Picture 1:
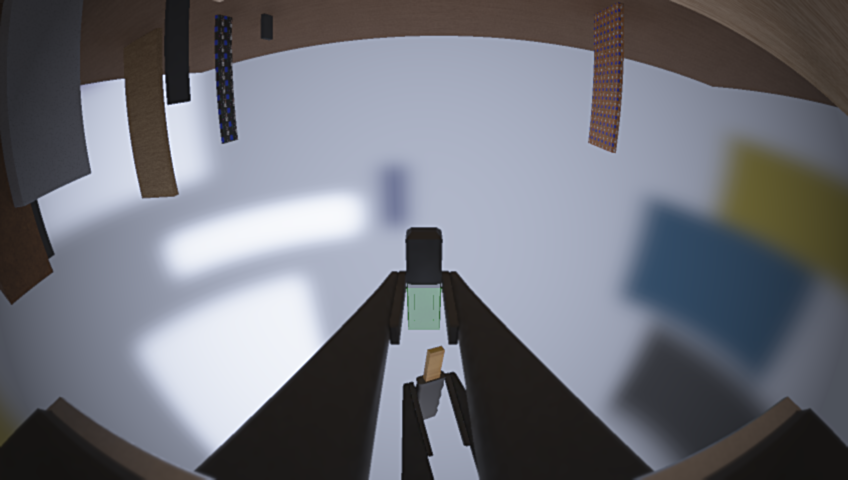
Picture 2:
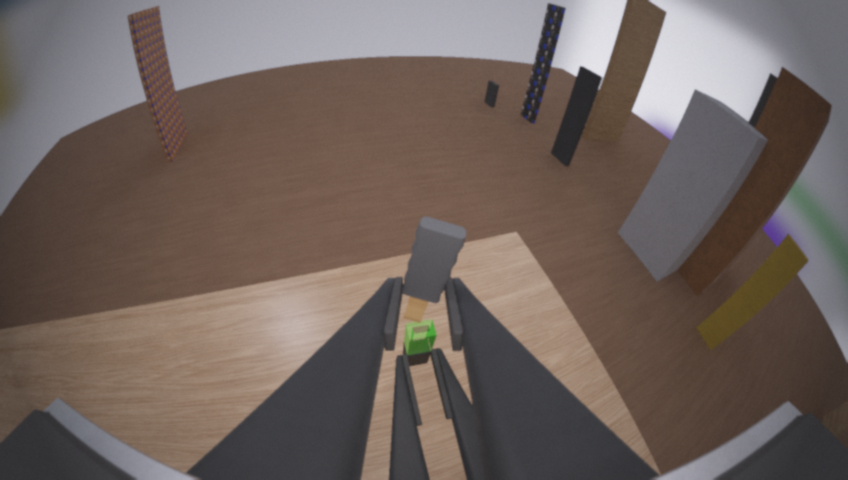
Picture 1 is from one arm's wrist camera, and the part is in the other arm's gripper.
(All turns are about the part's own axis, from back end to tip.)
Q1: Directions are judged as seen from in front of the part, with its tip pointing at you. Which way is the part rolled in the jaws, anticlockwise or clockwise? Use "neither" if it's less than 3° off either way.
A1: anticlockwise

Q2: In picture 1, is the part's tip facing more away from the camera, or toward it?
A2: toward
